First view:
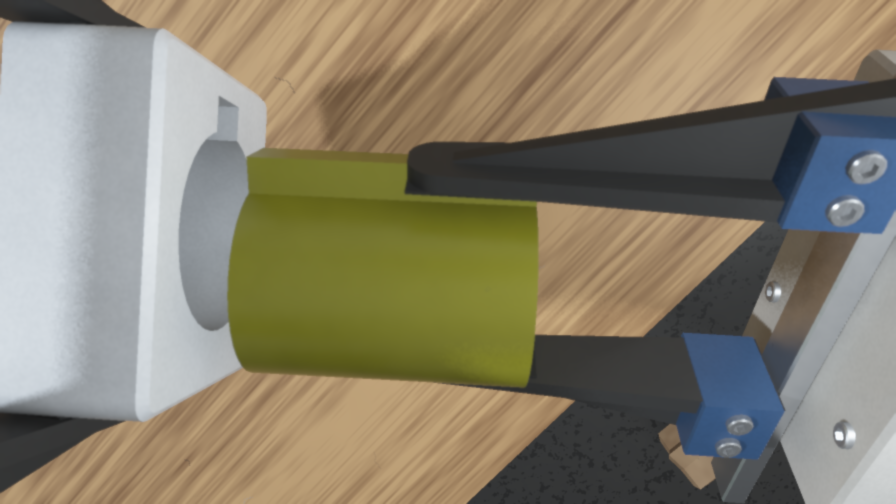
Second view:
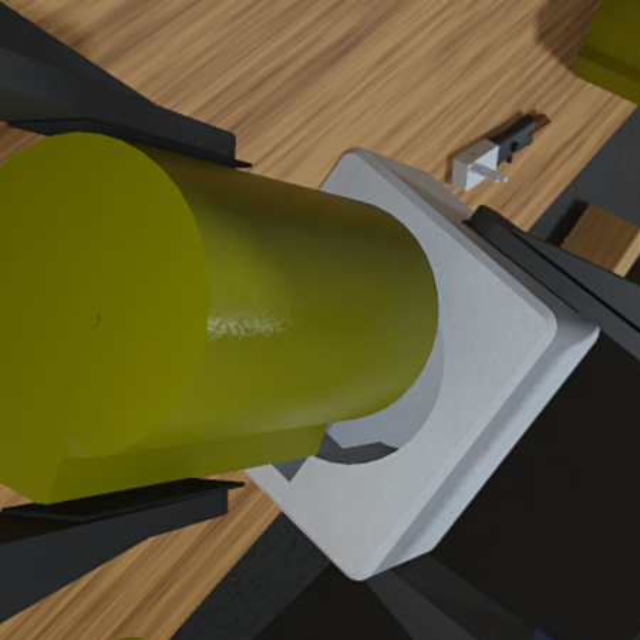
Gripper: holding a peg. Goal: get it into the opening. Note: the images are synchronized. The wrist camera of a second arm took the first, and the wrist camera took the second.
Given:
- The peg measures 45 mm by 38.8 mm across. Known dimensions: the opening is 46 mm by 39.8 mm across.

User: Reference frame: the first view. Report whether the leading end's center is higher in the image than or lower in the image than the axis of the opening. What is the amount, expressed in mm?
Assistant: Lower, 8.6 mm
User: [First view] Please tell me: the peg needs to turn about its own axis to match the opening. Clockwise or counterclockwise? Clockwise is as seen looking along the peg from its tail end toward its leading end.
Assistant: Clockwise
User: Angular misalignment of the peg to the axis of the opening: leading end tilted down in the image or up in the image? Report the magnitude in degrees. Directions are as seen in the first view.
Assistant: Down, 1°
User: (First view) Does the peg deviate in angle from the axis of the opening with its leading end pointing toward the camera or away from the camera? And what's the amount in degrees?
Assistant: 0°
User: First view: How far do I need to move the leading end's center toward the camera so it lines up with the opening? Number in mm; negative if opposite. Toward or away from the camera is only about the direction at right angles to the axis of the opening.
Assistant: 2.9
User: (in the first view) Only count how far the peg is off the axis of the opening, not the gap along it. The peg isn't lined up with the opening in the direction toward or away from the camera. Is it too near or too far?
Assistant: Too far
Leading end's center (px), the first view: (262, 276)
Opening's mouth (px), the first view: (222, 231)
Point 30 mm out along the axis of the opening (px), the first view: (370, 240)
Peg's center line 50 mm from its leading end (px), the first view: (506, 288)
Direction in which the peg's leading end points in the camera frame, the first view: [-1.00, -0.05, 0.03]
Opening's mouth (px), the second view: (346, 357)
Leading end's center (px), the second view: (339, 309)
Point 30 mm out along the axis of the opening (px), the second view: (235, 359)
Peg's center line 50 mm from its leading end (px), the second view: (103, 297)
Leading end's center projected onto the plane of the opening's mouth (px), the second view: (363, 311)
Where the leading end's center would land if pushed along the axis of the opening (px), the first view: (225, 274)
